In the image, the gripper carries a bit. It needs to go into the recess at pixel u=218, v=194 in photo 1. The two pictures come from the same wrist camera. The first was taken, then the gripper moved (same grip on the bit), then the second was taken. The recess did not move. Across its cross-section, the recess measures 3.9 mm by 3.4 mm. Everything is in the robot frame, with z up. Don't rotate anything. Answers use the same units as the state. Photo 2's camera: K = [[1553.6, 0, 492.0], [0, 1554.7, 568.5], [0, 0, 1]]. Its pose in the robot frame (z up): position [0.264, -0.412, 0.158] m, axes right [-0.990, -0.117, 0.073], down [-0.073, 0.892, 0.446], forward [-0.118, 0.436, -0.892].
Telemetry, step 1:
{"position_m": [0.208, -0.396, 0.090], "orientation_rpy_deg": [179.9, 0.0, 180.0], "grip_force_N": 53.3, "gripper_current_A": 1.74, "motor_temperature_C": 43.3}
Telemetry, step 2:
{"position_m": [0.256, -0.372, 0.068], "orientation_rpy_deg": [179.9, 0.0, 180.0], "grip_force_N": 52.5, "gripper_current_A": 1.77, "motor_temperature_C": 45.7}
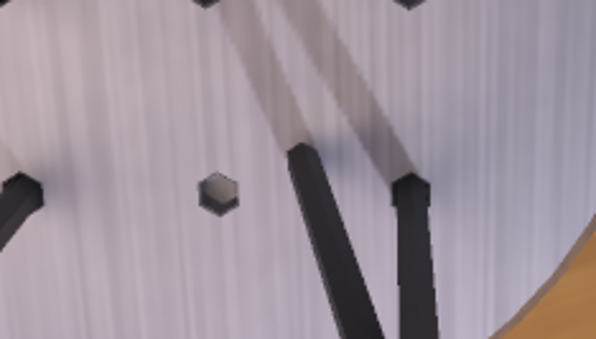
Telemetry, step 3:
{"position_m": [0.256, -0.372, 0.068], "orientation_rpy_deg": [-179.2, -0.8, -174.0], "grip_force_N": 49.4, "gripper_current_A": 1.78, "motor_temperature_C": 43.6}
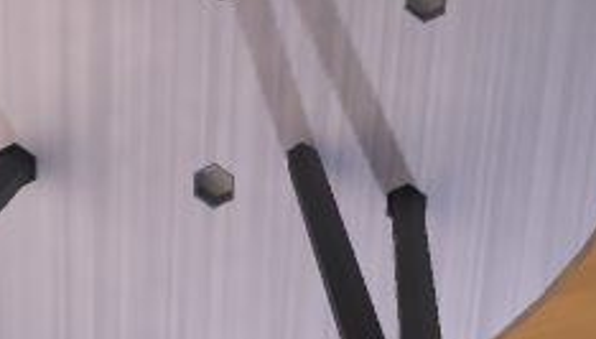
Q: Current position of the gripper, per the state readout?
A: [0.256, -0.372, 0.068]
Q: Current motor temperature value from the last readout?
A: 43.6 C
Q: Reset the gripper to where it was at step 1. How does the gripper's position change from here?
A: [-0.048, -0.024, 0.022]
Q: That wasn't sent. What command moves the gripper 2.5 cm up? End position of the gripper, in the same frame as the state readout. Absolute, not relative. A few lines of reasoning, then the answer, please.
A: Now at [0.256, -0.372, 0.068]
Move by [0.000, 0.000, 0.025]
x: 0.256 + 0.000 = 0.256
y: -0.372 + 0.000 = -0.372
z: 0.068 + 0.025 = 0.093
So: [0.256, -0.372, 0.093]
